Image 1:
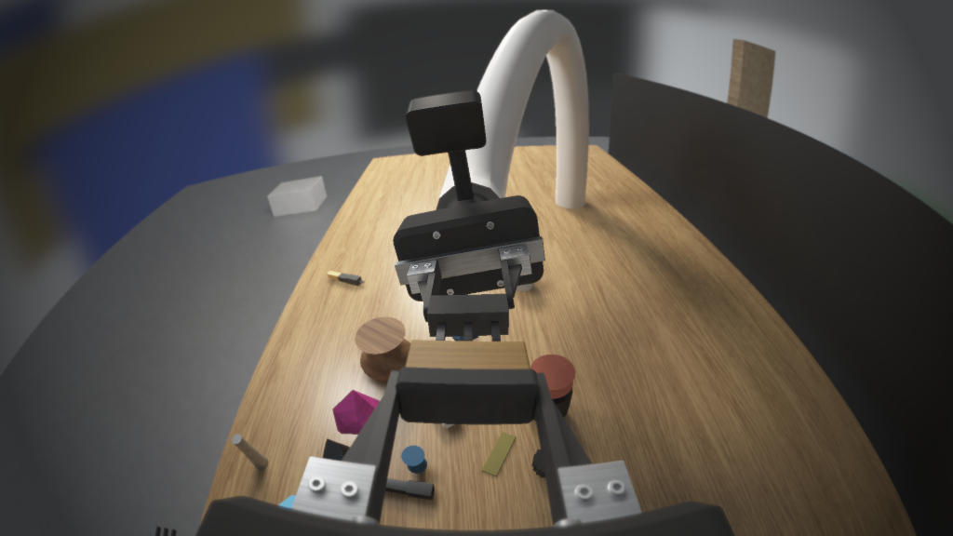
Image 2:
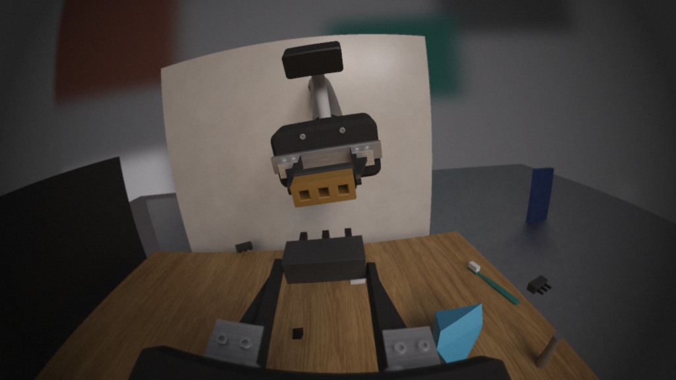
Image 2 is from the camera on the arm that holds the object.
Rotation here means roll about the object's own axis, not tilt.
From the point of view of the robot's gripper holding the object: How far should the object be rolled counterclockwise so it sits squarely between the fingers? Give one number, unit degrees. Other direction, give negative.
-8.9
